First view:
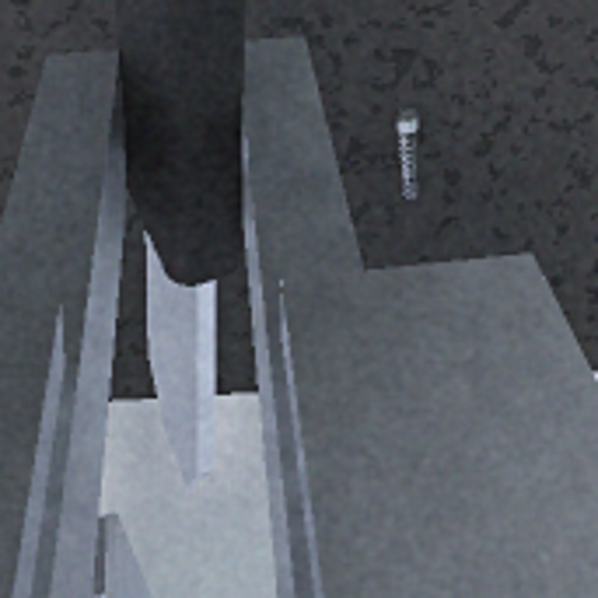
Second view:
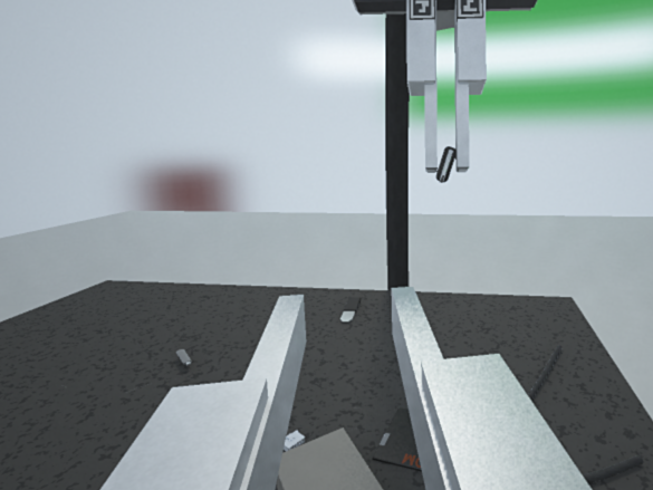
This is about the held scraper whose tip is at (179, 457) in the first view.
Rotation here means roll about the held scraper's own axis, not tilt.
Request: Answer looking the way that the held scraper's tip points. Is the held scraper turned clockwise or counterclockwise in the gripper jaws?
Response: Counterclockwise

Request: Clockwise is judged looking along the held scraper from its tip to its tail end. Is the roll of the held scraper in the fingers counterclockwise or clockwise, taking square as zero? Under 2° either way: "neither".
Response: Clockwise
